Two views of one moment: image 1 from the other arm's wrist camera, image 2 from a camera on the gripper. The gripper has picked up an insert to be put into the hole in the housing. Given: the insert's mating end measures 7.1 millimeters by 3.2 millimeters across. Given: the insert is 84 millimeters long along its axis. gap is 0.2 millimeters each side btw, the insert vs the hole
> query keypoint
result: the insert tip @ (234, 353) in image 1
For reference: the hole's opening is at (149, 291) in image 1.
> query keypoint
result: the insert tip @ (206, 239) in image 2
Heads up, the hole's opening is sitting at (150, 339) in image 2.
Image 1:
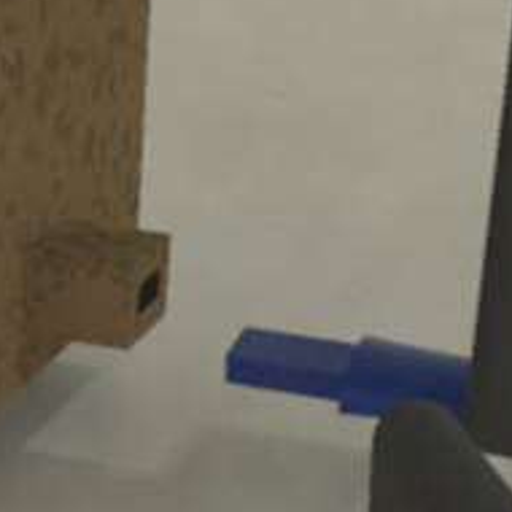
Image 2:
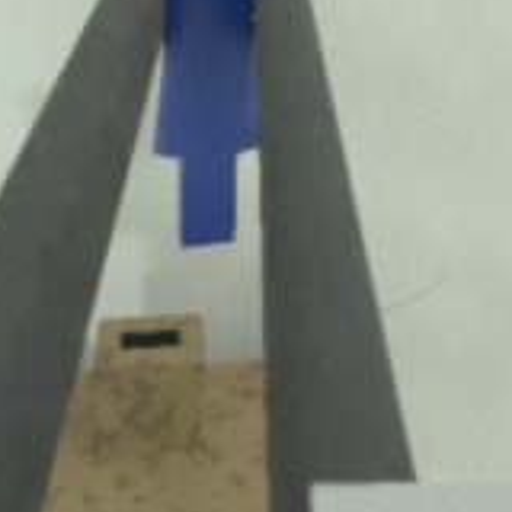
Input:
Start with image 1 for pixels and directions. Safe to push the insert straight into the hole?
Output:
Not yet. Turn the insert 7.1 degrees clockwise, as seen from its back end. Move the insert 0.5 cm up in the image and 0.6 cm farther from the camera. Then slide it straight in.
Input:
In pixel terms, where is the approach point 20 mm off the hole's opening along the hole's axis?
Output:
(329, 319)
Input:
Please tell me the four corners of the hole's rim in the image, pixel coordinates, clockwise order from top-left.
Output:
(138, 285), (160, 265), (159, 296), (137, 316)
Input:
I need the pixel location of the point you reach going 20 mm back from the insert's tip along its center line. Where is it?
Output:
(424, 385)
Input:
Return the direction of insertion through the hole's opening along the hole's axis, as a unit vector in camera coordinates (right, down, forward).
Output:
[-0.95, -0.14, 0.29]
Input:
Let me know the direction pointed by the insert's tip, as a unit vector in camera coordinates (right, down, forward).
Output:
[-0.95, -0.14, 0.29]
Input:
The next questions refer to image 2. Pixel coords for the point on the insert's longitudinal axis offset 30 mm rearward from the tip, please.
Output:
(210, 16)
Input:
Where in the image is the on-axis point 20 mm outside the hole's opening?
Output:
(151, 193)
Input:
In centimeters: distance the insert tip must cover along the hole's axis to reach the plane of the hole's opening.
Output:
1.2 cm
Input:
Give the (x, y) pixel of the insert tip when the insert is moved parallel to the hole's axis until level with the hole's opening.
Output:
(204, 322)
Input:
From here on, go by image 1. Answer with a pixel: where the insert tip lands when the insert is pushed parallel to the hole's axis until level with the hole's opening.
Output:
(126, 336)
